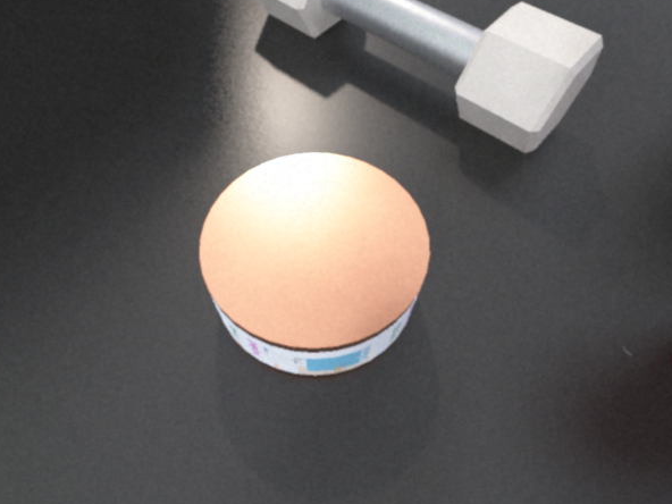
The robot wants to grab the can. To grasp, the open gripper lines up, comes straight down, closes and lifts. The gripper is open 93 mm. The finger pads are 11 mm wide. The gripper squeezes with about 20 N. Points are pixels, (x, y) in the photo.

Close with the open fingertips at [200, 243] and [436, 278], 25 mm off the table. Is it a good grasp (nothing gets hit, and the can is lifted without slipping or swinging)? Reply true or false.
true
